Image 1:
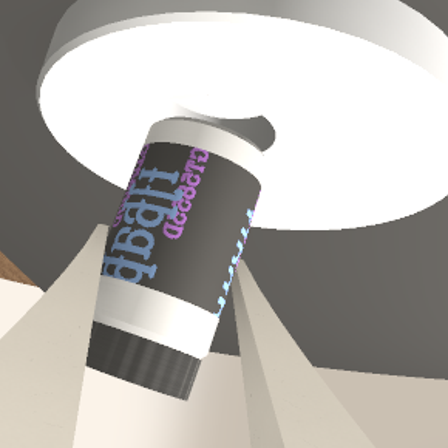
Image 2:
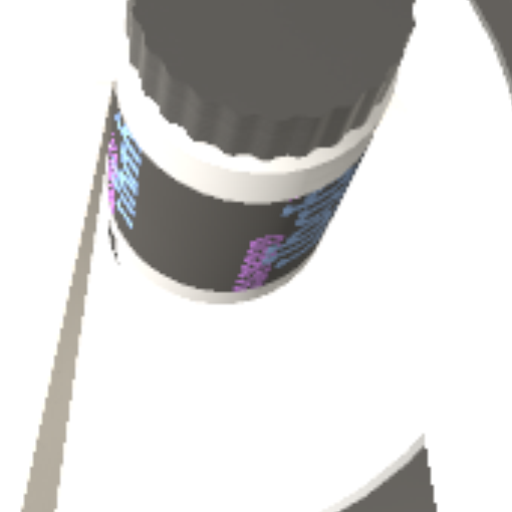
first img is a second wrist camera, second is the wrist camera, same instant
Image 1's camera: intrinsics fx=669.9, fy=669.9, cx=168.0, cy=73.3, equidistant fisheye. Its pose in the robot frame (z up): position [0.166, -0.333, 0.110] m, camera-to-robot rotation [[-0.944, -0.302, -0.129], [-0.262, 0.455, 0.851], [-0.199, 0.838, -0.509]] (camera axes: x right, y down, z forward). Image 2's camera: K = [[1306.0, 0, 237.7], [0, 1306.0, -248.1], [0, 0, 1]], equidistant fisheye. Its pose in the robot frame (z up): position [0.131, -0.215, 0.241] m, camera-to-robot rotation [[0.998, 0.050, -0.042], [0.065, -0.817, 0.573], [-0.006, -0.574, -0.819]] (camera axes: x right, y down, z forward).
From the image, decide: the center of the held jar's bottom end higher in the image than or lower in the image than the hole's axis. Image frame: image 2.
Higher
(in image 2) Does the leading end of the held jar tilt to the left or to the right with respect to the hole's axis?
Left
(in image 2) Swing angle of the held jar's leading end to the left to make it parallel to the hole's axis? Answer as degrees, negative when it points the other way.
-6.7
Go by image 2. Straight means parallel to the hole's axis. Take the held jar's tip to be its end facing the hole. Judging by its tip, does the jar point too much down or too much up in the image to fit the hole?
down
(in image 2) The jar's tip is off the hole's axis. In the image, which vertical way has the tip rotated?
Down
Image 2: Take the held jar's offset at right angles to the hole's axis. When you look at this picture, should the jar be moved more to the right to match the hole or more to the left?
right
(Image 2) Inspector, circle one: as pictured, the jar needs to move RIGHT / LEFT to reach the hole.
Right
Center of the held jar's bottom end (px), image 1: (210, 144)
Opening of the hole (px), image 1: (210, 128)
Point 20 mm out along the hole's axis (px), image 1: (198, 189)
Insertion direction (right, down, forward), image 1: [0.20, -0.84, 0.51]
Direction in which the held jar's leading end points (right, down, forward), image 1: [0.33, -0.84, 0.43]
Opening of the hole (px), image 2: (222, 217)
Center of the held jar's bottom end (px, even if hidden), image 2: (216, 204)
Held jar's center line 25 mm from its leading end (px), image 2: (231, 147)
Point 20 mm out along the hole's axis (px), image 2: (220, 185)
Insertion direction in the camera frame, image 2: [0.01, 0.57, 0.82]
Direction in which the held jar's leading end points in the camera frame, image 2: [-0.11, 0.65, 0.75]
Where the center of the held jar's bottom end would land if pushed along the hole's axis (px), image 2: (216, 210)
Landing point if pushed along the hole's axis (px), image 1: (212, 131)
